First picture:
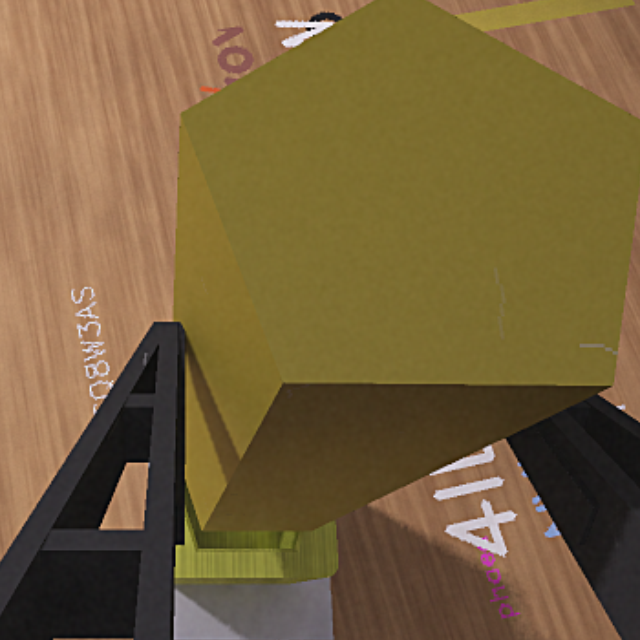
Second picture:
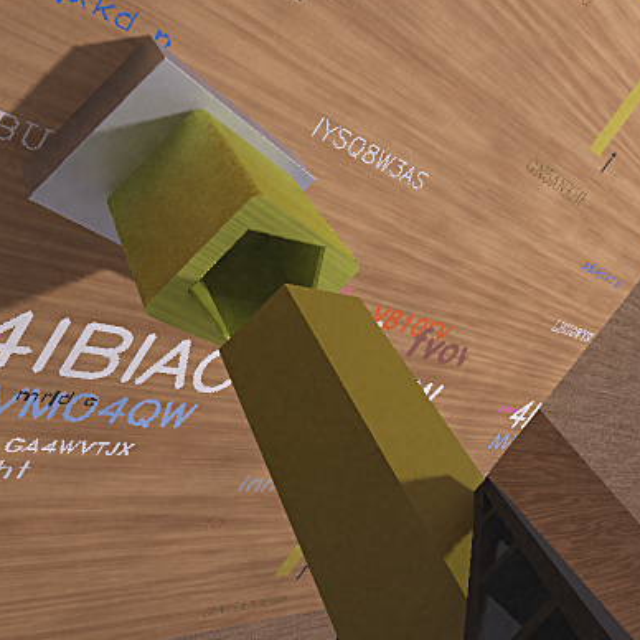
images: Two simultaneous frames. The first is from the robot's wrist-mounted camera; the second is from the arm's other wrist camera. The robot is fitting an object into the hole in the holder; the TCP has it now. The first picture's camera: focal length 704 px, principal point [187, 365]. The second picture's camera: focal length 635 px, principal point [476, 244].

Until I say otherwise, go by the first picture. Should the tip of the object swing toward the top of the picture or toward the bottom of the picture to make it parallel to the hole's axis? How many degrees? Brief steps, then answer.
Tip at [254, 456]
50 mm back along its center line: [291, 397]
If it were straight, that would be at [285, 397]
The difference has a component of 0.3 px toward the bottom of the picture
At about 5.81 px/mm, that's 0.3 / 5.81 = 0.1 mm
Its back end leans asin(0.1 / 50) = 0° that way
Answer: 0°

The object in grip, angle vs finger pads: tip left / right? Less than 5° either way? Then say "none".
none

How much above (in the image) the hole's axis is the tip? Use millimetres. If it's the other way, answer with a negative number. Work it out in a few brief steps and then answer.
Tip at [254, 456], hole at [245, 481]
Gap along the axis ≈ 24.1 mm
Pushed straight in, it lands at [244, 474]
Its miss has a component of 6.8 px toward the top of the picture
Scale that way ≈ 3.77 px/mm
Offset = 6.8 / 3.77 = 1.8 mm
Answer: 1.8

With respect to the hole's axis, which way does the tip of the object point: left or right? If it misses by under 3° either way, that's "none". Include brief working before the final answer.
Tip at [254, 456]
50 mm back along its center line: [291, 397]
If it were straight, that would be at [285, 397]
The difference has a component of 6.2 px right
At about 6.03 px/mm, that's 6.2 / 6.03 = 1.0 mm
Its back end leans asin(1.0 / 50) = 1° that way, so its tip points left
Answer: none

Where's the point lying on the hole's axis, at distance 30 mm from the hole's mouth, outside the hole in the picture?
[257, 459]

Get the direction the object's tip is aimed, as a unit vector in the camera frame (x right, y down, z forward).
[-0.03, 0.32, 0.95]

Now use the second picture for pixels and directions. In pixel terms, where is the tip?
[295, 338]

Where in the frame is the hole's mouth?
[262, 286]

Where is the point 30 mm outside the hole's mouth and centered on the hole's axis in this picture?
[298, 350]

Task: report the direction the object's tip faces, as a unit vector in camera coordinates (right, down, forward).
[-0.53, -0.55, 0.65]

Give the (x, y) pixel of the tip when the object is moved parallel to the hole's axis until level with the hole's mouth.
[266, 288]
